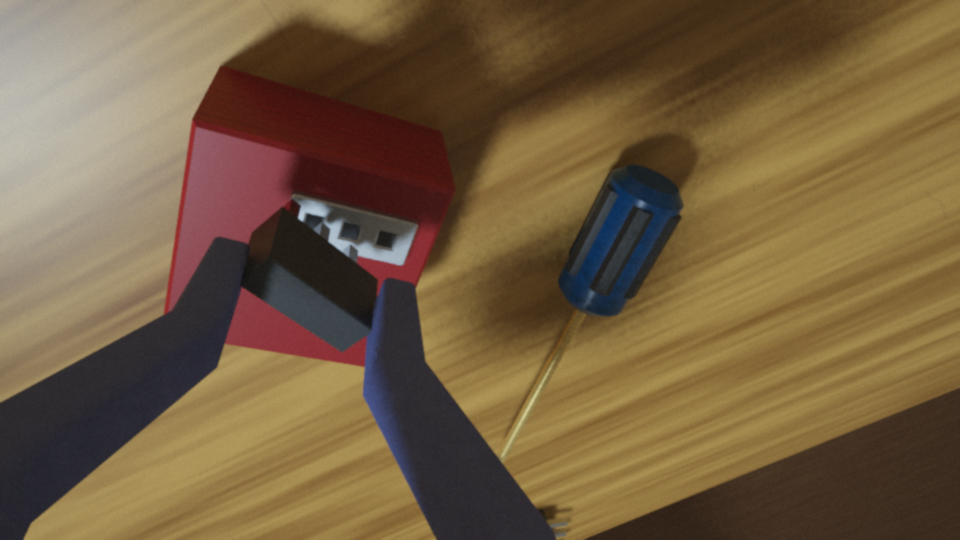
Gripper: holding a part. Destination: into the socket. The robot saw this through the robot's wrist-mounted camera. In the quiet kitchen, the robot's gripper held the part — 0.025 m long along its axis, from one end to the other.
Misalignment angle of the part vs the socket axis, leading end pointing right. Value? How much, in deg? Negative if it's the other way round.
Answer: 3
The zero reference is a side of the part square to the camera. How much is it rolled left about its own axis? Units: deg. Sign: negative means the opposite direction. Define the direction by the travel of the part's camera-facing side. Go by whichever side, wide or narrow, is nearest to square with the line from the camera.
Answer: -34
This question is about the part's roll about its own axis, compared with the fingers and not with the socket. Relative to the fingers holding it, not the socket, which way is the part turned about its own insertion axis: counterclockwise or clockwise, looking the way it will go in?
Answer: Clockwise
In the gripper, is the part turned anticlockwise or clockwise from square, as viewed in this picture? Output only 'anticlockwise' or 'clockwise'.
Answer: clockwise
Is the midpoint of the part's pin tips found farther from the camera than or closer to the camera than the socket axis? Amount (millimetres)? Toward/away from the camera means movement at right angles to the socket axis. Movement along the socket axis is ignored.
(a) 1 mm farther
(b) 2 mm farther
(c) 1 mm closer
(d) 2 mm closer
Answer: d
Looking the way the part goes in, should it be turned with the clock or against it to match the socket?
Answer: Against it
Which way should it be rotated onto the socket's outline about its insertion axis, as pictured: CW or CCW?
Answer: CCW
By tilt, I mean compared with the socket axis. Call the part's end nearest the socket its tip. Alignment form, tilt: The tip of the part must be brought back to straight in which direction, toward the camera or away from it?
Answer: The tip must be brought back 5° away from the camera.
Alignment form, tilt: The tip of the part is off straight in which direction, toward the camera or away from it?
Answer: The tip is off straight by 5° toward the camera.
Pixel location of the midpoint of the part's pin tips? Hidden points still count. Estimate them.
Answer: (322, 228)
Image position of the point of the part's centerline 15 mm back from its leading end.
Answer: (314, 274)
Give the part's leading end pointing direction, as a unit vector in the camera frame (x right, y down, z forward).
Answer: [-0.08, -0.64, 0.76]
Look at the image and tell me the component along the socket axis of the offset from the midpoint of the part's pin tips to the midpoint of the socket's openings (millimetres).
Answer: 2
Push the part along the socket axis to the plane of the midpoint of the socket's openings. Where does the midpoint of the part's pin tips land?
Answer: (323, 222)
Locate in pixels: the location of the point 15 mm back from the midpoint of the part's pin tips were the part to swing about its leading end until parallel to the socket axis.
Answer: (318, 269)
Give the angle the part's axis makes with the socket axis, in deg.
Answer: 6
